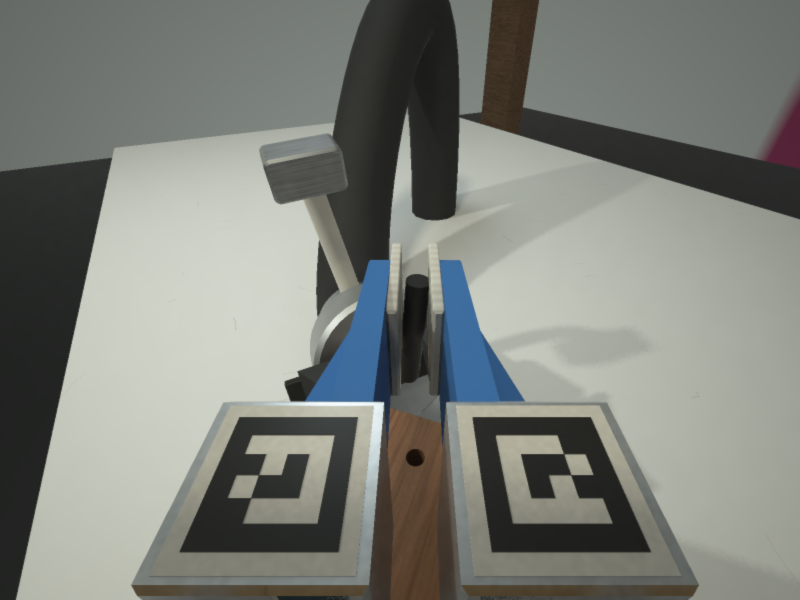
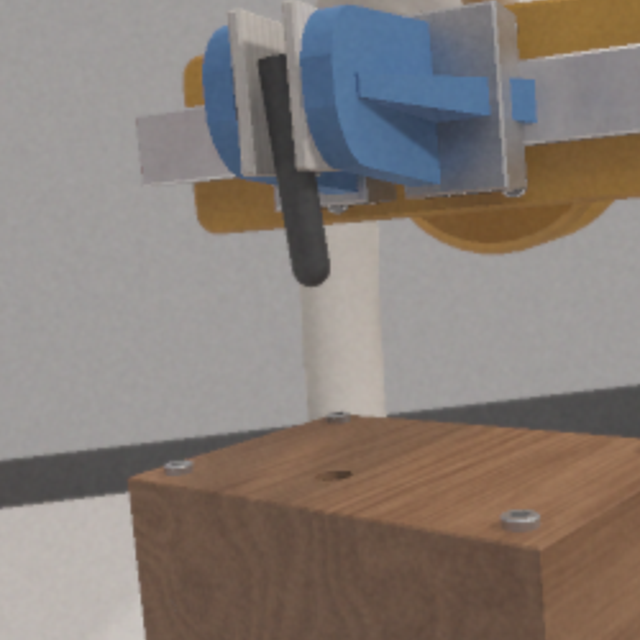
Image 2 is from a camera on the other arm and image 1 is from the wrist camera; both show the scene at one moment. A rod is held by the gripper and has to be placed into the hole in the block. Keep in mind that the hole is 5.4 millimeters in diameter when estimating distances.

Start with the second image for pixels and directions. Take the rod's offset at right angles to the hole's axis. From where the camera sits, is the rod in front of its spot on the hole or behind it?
in front
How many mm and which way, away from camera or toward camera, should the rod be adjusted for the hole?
5 mm away from the camera.
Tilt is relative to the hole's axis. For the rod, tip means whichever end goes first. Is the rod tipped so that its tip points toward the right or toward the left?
Its tip points toward the right.
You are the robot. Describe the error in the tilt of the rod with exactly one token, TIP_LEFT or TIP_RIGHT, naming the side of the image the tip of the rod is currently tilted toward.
TIP_RIGHT
